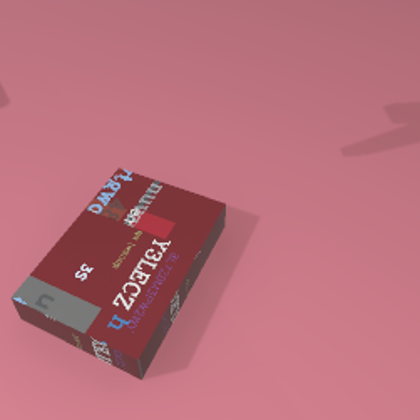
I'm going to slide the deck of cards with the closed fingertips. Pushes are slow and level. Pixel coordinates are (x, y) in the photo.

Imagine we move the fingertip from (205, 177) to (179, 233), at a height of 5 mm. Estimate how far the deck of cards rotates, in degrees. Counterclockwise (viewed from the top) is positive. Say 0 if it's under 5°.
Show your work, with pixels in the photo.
In the photo, it goes mostly down.
The center of mass is at (128, 258). Projected to the push's height, it's at (129, 263).
The push's line passes right of the center of mass.
Pushing down, right of the center of mass, turns it clockwise.
Answer: -7
